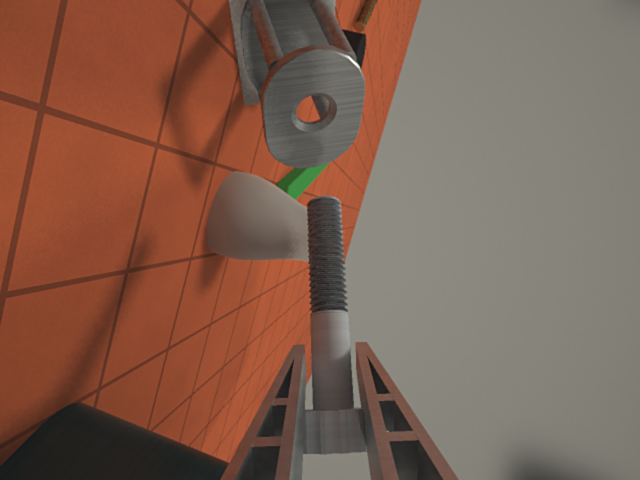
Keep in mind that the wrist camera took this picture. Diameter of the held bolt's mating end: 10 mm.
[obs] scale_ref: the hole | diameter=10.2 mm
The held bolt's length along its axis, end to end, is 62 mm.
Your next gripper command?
Swing the held bolt's back end 15° to the right and 8° nearer to the camera, pivoting on its tip. Move the held bolt 6.3 mm to the right and 12.1 mm nearer to the camera. Then guide it straight in.
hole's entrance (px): x=314, y=113
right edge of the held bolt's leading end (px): x=340, y=201
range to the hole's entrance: 12.0 cm
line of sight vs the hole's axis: 41°
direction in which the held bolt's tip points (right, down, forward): [-0.04, -0.92, 0.38]
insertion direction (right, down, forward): [-0.25, -0.81, 0.53]
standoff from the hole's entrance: 22.6 mm
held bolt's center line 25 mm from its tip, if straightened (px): x=349, y=278
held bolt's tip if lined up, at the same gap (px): x=336, y=168
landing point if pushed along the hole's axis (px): x=305, y=149
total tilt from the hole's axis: 17°
